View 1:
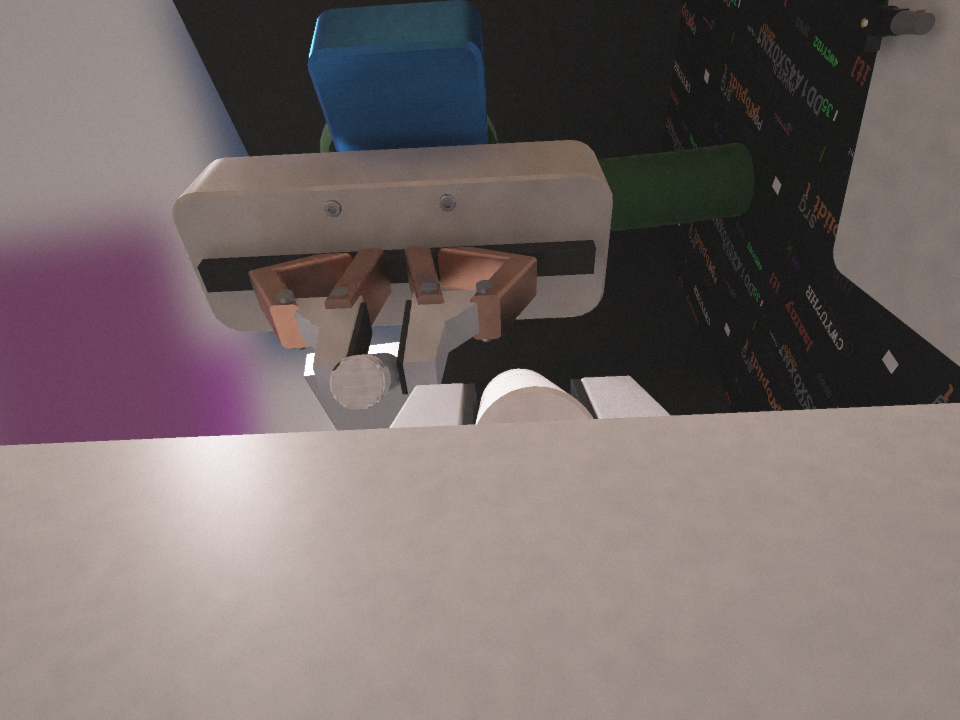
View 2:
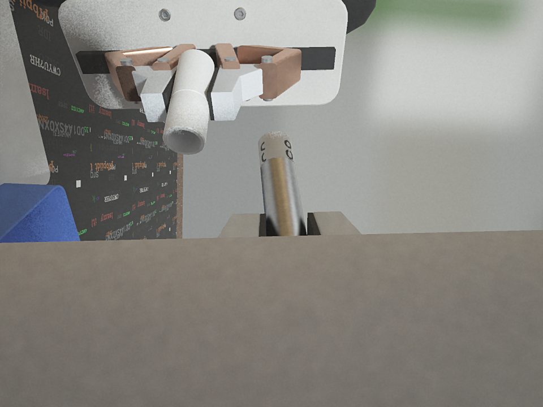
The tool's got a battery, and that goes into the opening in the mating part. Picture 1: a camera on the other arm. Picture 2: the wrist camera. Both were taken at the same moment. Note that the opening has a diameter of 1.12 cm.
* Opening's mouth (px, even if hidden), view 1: [519, 407]
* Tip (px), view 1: [357, 382]
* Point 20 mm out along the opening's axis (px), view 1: [515, 397]
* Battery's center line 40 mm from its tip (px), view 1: [382, 373]
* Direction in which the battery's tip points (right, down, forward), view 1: [0.06, 0.03, -1.00]
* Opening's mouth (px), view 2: [184, 141]
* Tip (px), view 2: [274, 142]
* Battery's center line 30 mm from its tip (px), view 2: [285, 226]
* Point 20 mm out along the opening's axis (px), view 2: [176, 190]
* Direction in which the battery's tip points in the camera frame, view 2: [-0.10, -0.84, 0.53]
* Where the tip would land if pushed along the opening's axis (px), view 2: [274, 128]
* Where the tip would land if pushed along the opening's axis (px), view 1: [349, 385]
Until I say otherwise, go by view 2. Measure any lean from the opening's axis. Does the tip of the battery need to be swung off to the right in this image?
Yes.
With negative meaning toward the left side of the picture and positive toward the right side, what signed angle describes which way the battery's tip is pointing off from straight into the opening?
-4.1°
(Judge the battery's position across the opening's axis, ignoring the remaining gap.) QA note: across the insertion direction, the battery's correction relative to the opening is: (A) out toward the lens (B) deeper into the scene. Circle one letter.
B
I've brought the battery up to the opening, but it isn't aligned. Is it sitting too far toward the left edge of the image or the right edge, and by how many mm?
The right edge, 29.0 mm
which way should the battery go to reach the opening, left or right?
left
